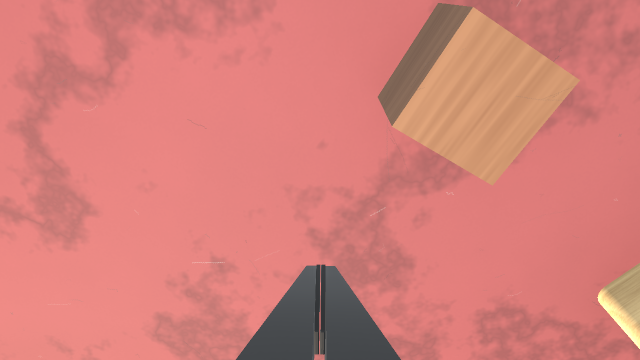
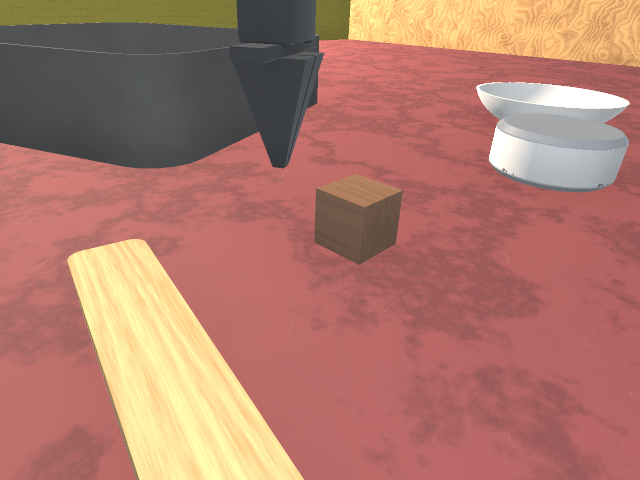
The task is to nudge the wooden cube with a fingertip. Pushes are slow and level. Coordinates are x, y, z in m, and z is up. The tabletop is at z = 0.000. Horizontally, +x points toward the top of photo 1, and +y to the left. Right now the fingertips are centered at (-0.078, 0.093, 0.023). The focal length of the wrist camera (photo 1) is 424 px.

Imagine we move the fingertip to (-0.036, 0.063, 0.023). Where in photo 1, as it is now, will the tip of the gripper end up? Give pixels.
(443, 132)

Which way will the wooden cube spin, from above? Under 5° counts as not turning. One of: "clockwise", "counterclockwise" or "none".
none
